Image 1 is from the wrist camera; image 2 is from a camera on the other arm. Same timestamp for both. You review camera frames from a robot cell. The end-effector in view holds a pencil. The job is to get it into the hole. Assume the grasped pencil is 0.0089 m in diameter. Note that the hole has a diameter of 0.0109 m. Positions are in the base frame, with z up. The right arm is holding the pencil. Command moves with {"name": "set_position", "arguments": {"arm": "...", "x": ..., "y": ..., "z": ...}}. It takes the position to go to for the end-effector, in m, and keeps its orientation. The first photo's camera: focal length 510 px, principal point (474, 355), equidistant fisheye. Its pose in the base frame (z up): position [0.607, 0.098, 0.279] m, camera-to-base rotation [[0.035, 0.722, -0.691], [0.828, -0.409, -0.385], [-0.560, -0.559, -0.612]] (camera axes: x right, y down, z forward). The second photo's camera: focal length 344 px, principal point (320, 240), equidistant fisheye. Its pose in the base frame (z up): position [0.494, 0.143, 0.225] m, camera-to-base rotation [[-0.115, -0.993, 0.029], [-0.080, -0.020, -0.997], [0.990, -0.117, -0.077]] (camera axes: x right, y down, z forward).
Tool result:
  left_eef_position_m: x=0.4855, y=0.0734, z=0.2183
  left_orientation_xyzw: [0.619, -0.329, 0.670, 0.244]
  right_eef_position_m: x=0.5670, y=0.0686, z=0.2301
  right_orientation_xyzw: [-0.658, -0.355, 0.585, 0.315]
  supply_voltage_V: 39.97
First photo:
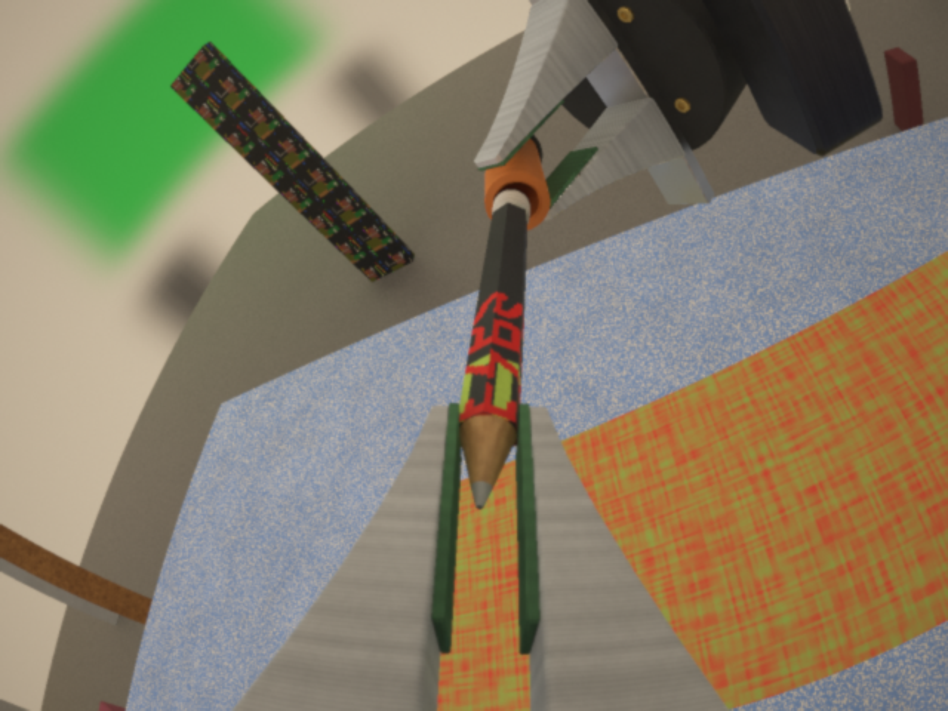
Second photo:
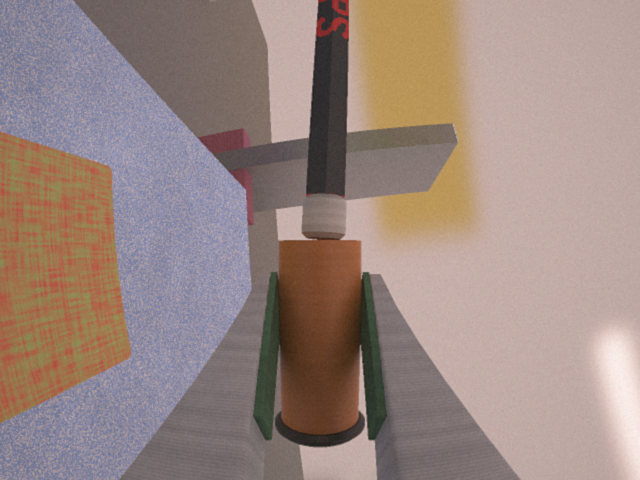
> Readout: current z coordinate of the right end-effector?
0.2301 m
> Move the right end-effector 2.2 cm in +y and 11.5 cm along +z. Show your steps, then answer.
Now at x=0.5670, y=0.0686, z=0.2301
Move by x=0.0000, y=0.0220, z=0.1150
x: 0.5670 + 0.0000 = 0.5670
y: 0.0686 + 0.0220 = 0.0906
z: 0.2301 + 0.1150 = 0.3451
Answer: {"name": "set_position", "arguments": {"arm": "right", "x": 0.5670, "y": 0.0906, "z": 0.3451}}
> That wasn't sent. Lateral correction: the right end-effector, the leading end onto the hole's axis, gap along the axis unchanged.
{"name": "set_position", "arguments": {"arm": "right", "x": 0.5671, "y": 0.0700, "z": 0.2296}}
